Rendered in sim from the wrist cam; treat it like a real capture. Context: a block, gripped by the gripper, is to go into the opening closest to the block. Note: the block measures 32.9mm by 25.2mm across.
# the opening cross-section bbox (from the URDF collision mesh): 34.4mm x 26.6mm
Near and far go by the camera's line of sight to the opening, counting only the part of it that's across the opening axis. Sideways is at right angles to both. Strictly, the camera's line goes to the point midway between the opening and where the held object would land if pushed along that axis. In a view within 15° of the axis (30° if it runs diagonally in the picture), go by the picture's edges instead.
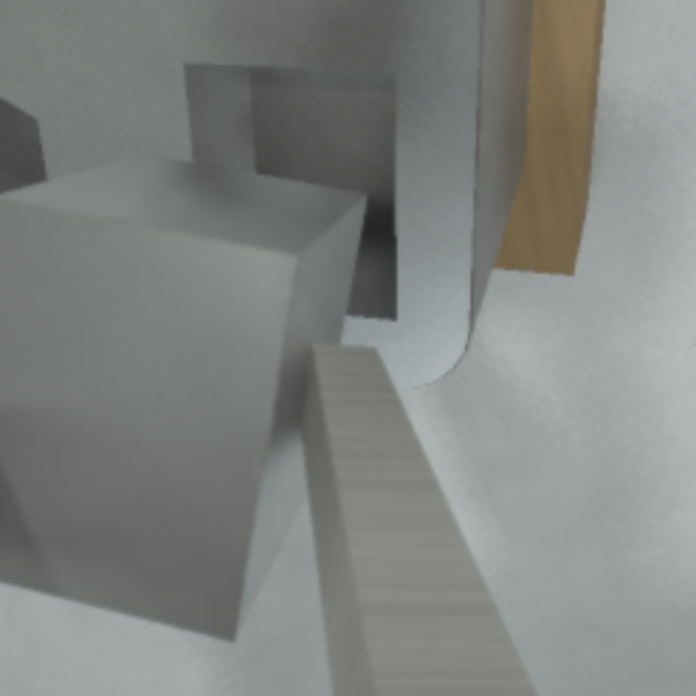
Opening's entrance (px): x=293, y=195
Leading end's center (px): x=231, y=317
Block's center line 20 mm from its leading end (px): x=186, y=358
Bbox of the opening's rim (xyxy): [183, 62, 396, 321]
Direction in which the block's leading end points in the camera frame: [0.24, -0.22, 0.95]
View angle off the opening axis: 31°
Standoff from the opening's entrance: 26 mm
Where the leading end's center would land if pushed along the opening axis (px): x=294, y=213
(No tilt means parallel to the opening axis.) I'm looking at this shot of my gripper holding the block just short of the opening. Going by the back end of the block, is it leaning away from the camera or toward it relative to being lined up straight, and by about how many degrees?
Toward the camera, 20°
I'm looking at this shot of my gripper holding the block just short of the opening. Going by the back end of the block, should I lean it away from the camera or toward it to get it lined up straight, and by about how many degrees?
Away from the camera, 20°
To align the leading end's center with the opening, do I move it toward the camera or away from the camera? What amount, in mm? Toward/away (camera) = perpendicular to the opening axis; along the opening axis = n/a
Toward, 2 mm
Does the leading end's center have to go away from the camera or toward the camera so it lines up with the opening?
Toward
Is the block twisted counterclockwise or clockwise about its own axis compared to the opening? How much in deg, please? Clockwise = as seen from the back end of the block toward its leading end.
Clockwise, 8°
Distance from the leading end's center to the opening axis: 2 mm
